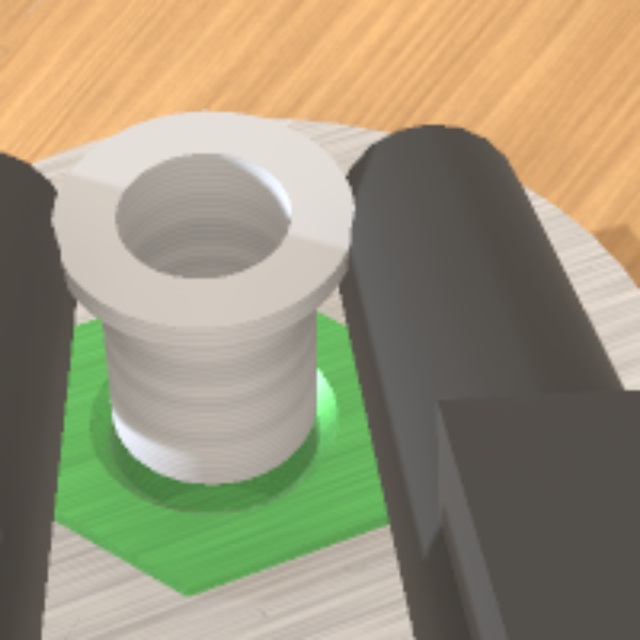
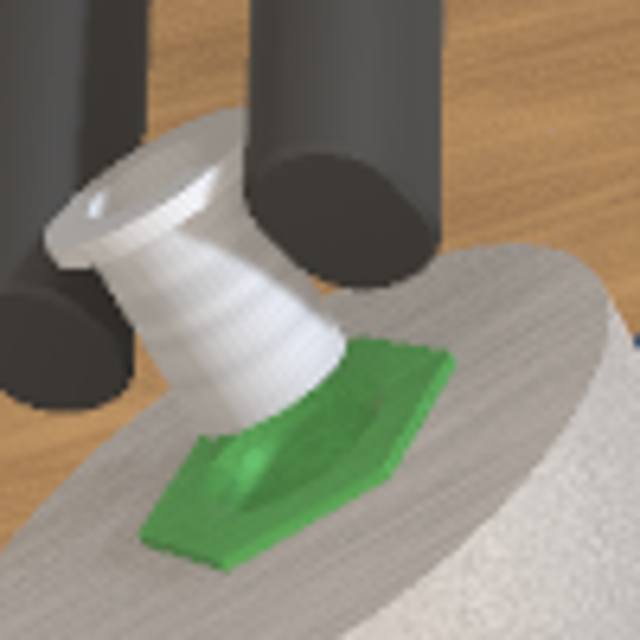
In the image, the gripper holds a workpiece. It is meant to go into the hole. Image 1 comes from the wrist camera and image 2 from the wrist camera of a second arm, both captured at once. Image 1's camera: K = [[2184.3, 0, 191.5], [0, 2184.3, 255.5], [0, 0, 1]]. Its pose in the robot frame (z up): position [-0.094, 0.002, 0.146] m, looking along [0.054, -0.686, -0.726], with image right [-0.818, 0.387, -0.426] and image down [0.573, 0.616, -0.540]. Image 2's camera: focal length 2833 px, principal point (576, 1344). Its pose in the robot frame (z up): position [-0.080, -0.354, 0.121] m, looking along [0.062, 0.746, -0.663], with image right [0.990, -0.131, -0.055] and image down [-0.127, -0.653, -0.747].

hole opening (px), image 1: (213, 418)
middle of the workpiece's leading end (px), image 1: (214, 402)
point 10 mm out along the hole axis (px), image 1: (208, 328)
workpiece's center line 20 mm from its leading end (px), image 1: (203, 218)
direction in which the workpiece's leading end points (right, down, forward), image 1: [0.04, 0.69, 0.73]
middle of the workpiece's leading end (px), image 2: (270, 385)
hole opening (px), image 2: (291, 444)
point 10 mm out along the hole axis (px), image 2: (231, 350)
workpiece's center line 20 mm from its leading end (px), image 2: (150, 181)
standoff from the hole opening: 4.7 mm
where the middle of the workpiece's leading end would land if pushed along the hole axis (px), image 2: (297, 427)
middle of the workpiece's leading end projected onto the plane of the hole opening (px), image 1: (216, 443)
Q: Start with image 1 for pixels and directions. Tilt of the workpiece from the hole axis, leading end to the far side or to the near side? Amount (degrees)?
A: far side, 3.6°
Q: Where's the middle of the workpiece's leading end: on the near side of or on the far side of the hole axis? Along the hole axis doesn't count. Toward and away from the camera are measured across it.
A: near side
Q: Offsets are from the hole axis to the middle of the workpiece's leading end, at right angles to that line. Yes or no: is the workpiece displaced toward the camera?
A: Yes
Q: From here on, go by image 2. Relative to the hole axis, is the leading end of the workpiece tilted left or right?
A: left
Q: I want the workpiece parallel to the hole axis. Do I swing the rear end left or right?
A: left
